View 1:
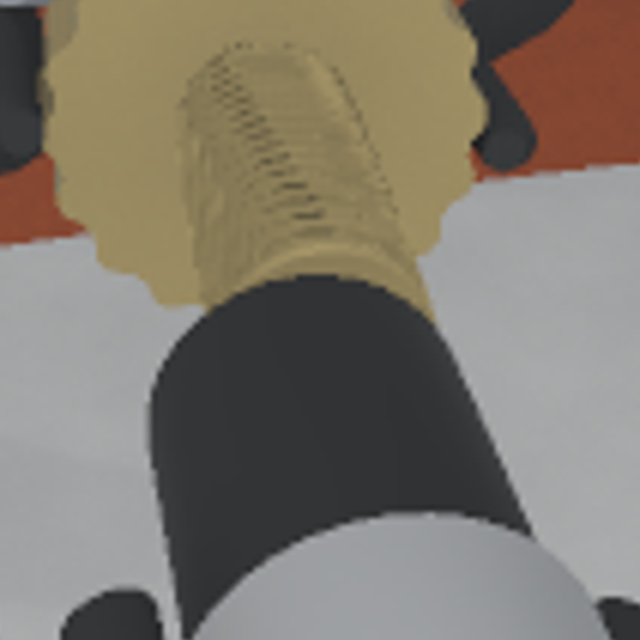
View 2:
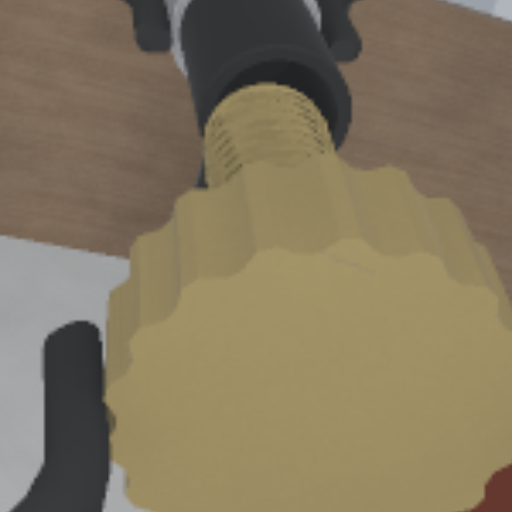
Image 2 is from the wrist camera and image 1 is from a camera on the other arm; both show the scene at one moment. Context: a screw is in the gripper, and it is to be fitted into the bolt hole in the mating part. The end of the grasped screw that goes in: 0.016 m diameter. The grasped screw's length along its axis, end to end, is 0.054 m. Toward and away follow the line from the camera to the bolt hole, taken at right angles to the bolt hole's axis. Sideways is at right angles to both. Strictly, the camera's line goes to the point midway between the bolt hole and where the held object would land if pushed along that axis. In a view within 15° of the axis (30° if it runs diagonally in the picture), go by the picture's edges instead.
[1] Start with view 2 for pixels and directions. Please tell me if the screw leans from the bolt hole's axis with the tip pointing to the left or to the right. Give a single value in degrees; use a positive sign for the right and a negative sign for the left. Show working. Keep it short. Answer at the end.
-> Tip at (265, 137)
50 mm back along its center line: (317, 399)
If it were straight, that would be at (342, 400)
The difference has a component of 23.2 px to the left
At about 11.1 px/mm, that's 23.2 / 11.1 = 2.1 mm
Its tail end leans asin(2.1 / 50) = 2° that way, so its tip points to the right
Answer: 2

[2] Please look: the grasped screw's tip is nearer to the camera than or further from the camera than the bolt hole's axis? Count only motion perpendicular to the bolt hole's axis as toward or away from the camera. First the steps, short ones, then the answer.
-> View 2: tip at (265, 137), bolt hole at (276, 117)
View 1: tip at (327, 349), bolt hole at (305, 416)
Let g be the gap along the axis, d the offset away from view 2's camera, and s the offset to the right in view 2
s ≈ -2.2 mm
In view 2 it looks 2.0 mm out along the axis: 0.47 g + 0.88 d + 0.01 s = 2.0
In view 1 it looks 3.8 mm out along the axis: 0.53 g - 0.59 d + 0.6 s = 3.8
Solving: g = 7.7 mm, d = -1.8 mm
Answer: Nearer

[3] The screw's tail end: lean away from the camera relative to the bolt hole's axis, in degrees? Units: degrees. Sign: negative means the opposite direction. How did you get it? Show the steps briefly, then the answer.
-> Tip at (265, 137)
50 mm back along its center line: (317, 399)
If it were straight, that would be at (342, 400)
The difference has a component of 8.0 px nearer to the camera
At about 8.23 px/mm, that's 8.0 / 8.23 = 1.0 mm
Its tail end leans asin(1.0 / 50) = 1° that way, so its tip points further from the camera
Answer: -1
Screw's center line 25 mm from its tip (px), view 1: (286, 196)
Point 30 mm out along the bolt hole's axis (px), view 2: (317, 240)
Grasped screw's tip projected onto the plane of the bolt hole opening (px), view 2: (256, 110)
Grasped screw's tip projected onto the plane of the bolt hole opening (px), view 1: (348, 407)
